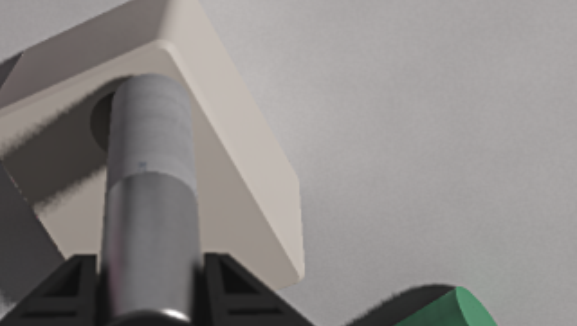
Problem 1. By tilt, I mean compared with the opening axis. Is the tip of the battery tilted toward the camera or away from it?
toward
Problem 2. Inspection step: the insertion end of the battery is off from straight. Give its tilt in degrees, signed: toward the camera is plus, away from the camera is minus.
3.5°
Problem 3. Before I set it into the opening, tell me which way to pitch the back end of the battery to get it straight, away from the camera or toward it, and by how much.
Toward the camera by 3.5°
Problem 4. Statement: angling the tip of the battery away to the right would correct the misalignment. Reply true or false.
true
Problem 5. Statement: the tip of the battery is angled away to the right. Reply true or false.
false
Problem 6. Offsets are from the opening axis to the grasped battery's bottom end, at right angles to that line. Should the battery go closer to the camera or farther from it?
Farther
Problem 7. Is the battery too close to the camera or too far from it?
Too close
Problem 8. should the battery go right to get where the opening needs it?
no
